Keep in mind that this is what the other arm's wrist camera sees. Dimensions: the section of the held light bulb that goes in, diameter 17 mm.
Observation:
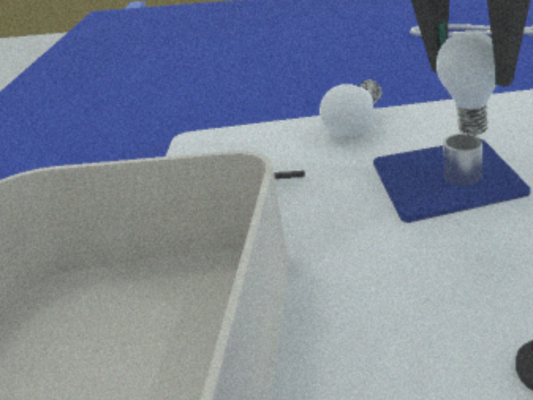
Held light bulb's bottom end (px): x=472, y=128
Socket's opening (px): x=462, y=141
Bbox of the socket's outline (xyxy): [445, 134, 479, 149]
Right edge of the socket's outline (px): x=479, y=141
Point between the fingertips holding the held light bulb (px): x=470, y=78
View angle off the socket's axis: 63.4 degrees
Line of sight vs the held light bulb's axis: 61.0 degrees
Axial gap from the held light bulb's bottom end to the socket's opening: 4.2 mm
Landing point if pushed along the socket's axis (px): x=472, y=135
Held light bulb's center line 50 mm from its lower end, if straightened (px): x=473, y=39

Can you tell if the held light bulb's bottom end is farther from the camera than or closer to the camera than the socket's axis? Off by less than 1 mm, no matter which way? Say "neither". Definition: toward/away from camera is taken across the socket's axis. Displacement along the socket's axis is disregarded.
Farther

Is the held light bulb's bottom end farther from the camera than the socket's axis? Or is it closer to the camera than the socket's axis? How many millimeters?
Farther, 7.2 mm

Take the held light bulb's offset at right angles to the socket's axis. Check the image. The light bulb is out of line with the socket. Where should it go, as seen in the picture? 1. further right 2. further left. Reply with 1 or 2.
2

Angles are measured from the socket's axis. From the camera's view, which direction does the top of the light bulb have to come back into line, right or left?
Right

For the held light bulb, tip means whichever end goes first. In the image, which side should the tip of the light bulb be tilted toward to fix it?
Left

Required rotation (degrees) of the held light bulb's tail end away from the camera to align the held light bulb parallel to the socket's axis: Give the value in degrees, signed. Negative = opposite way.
3.8
